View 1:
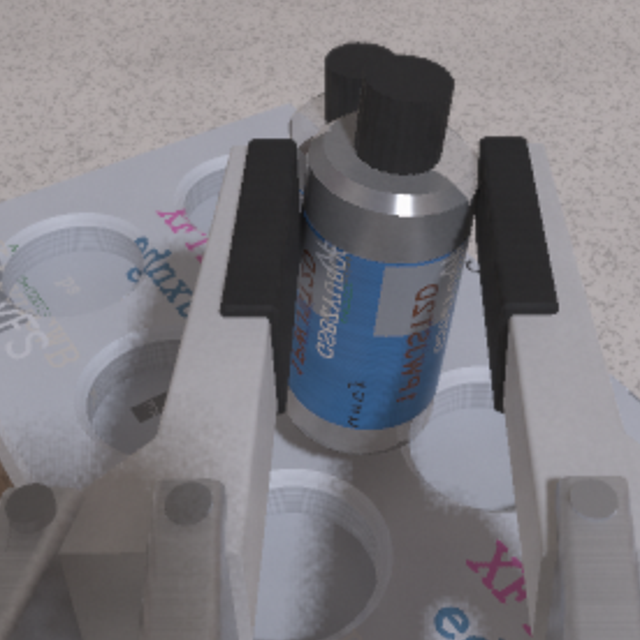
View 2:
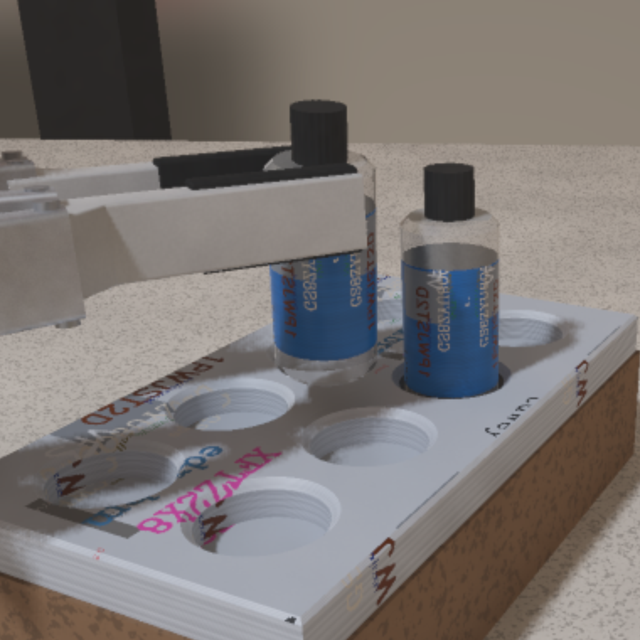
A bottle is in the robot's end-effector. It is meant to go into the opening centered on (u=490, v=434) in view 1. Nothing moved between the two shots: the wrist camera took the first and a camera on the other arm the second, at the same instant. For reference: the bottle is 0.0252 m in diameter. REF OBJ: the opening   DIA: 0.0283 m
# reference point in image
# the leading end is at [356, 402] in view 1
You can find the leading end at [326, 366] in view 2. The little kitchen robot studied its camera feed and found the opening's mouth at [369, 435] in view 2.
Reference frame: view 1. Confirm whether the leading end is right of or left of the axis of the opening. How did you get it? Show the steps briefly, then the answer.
Leading end at [356, 402], opening at [490, 434]
Gap along the axis ≈ 9.2 mm
Pushed straight in, it lands at [355, 439]
Its miss has a component of 134.1 px left
Scale that way ≈ 5.79 px/mm
Offset = 134.1 / 5.79 = 23.2 mm
=> Left
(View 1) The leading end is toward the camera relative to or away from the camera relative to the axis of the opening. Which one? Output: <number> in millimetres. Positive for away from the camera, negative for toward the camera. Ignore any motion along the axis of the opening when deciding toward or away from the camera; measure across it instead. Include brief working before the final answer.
View 1: leading end at [356, 402], opening at [490, 434]
View 2: leading end at [326, 366], opening at [369, 435]
Let g be the gap along the axis, d the offset away from view 1's camera, and s the offset to the right in view 1
s ≈ -23.2 mm
In view 1 it looks 1.5 mm out along the axis: 0.66 g + 0.75 d + 0.07 s = 1.5
In view 2 it looks -9.8 mm across the axis (right is positive): 0.97 d + 0.25 s = -9.8
Solving: g = 9.4 mm, d = -4.1 mm
=> -4.1
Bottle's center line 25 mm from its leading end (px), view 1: [374, 291]
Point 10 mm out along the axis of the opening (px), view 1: [495, 394]
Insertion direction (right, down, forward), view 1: [-0.04, 0.83, 0.55]
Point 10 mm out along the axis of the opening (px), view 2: [367, 396]
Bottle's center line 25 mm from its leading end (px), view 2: [323, 273]
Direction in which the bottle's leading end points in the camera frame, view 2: [-0.04, 0.88, 0.48]
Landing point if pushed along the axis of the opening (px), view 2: [329, 400]
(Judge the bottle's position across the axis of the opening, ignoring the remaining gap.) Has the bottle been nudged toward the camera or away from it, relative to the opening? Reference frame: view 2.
Away from it
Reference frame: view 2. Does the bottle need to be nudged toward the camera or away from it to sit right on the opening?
Toward it
